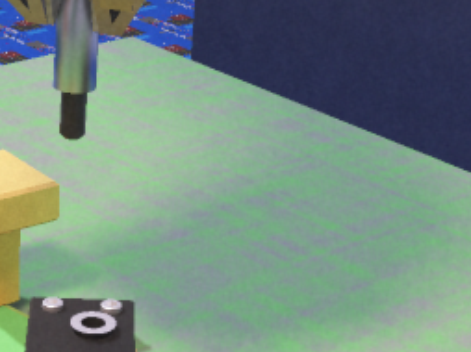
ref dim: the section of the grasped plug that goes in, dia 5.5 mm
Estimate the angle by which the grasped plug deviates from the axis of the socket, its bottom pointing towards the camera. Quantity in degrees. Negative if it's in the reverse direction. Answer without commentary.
2
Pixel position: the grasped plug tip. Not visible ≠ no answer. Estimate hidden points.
(72, 136)
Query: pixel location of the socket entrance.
(93, 322)
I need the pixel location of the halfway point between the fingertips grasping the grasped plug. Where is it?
(80, 19)
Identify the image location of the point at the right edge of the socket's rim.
(105, 323)
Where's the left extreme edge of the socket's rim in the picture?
(80, 322)
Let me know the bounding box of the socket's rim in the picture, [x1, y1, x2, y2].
[80, 316, 105, 328]
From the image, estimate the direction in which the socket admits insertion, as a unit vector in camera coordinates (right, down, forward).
[-0.02, 0.86, 0.51]
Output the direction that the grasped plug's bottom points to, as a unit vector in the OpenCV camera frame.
[-0.04, 0.88, 0.48]
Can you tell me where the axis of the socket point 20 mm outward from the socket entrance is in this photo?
(96, 243)
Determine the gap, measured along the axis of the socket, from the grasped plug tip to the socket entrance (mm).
44.8 mm
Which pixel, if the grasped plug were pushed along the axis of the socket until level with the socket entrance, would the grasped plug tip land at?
(66, 320)
